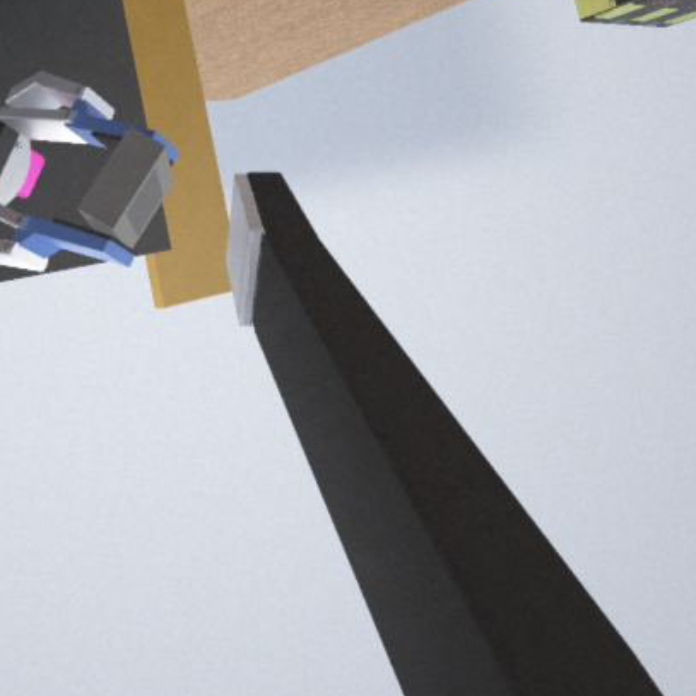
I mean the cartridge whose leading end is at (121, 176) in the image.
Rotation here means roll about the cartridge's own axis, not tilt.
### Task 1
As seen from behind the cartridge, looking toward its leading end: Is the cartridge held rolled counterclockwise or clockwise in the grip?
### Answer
Counterclockwise

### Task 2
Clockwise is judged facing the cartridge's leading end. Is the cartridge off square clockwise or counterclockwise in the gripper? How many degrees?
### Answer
Clockwise, 9°
